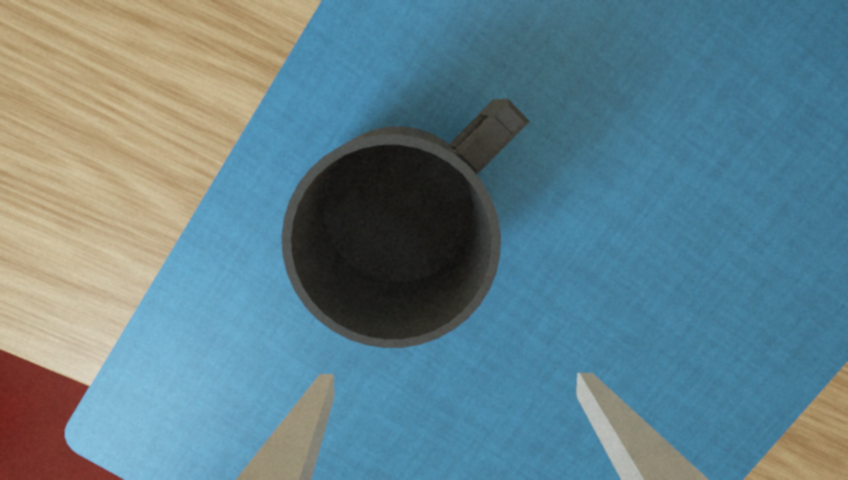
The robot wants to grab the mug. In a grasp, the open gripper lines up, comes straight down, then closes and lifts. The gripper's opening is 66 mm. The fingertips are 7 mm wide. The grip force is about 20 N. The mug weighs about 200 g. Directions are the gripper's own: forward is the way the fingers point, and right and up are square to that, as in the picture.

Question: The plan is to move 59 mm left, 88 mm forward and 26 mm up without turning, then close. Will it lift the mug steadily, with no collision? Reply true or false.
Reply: true

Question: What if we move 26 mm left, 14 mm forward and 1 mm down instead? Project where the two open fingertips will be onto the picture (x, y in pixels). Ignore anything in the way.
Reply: (252, 367) and (476, 366)

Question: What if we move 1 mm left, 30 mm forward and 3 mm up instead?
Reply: (344, 331) and (551, 330)

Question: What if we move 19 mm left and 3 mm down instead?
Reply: (263, 396) and (505, 395)

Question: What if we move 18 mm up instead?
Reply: (331, 320) and (580, 318)

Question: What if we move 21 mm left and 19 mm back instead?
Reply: (235, 421) and (510, 420)

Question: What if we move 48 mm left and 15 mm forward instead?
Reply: (177, 362) and (401, 361)

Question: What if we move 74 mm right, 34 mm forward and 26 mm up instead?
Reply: (577, 258) and (784, 258)

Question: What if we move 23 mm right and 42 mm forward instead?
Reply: (418, 328) and (612, 327)
